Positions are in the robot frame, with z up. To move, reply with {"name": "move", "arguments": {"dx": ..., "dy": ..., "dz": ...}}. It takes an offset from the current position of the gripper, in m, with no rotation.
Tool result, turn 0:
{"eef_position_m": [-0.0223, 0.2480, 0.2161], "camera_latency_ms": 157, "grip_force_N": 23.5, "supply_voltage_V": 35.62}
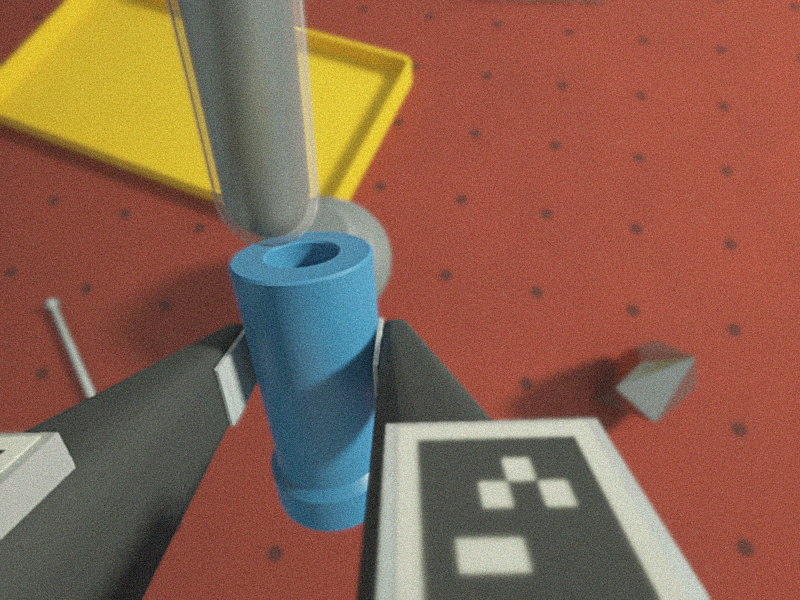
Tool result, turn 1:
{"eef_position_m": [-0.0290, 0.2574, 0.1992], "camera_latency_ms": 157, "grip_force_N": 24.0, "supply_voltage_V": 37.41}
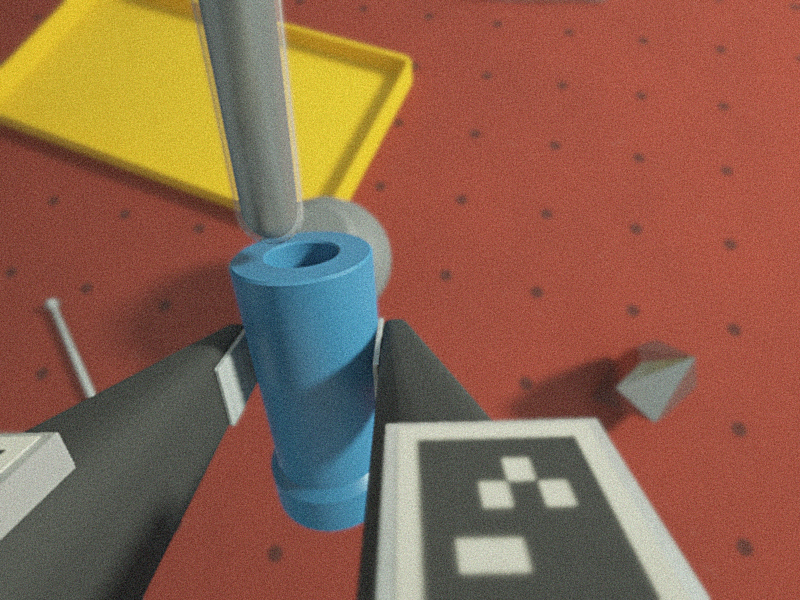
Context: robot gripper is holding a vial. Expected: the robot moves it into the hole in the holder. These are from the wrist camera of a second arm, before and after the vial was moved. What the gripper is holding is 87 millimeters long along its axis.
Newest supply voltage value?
37.41 V

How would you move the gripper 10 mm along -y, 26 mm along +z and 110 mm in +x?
{"name": "move", "arguments": {"dx": 0.1100, "dy": -0.0100, "dz": 0.0260}}

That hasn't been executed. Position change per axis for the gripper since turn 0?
[-0.0067, 0.0094, -0.0169]

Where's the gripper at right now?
[-0.0290, 0.2574, 0.1992]
